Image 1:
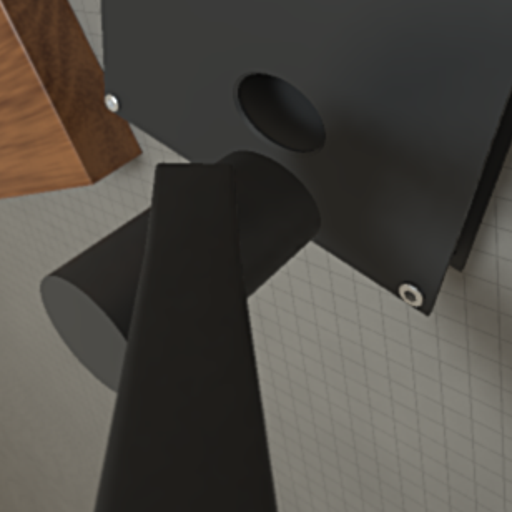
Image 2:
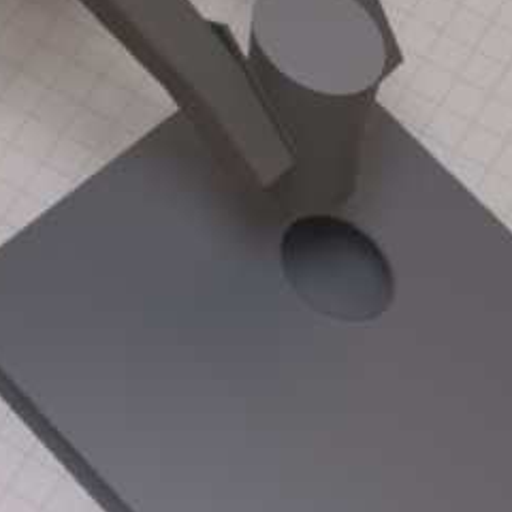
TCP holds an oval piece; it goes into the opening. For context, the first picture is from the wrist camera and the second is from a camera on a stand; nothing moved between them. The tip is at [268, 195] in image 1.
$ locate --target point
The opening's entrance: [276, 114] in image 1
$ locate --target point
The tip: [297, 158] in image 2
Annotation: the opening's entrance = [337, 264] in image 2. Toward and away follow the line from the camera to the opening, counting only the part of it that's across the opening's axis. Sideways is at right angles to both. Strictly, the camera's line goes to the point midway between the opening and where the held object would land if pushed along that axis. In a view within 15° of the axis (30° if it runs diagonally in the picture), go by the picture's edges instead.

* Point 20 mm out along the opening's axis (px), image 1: [229, 148]
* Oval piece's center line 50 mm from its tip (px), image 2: [316, 45]
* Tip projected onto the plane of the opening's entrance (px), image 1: [330, 144]
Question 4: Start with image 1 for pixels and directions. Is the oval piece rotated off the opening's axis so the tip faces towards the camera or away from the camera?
Away
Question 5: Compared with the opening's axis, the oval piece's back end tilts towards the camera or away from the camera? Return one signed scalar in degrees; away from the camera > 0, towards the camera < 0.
-2
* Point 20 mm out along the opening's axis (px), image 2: [348, 226]
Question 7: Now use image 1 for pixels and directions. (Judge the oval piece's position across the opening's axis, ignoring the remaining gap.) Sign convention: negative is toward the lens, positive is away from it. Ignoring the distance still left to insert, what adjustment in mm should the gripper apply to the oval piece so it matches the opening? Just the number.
9.5
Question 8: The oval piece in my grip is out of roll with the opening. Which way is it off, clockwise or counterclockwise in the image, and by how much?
Counterclockwise, by 3°.
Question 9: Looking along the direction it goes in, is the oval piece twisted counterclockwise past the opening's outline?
Yes.
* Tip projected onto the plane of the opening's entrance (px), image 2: [285, 212]
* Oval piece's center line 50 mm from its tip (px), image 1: [105, 323]
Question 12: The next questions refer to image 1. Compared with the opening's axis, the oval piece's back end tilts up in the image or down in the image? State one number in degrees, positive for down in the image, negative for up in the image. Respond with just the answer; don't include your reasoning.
-1
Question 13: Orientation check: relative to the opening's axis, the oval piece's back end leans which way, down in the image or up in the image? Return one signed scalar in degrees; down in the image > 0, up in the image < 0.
-1
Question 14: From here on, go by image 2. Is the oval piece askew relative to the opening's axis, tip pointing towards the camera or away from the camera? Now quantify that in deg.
Away, 2 degrees
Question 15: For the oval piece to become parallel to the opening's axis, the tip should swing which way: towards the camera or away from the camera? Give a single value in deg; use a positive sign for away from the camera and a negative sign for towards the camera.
-2
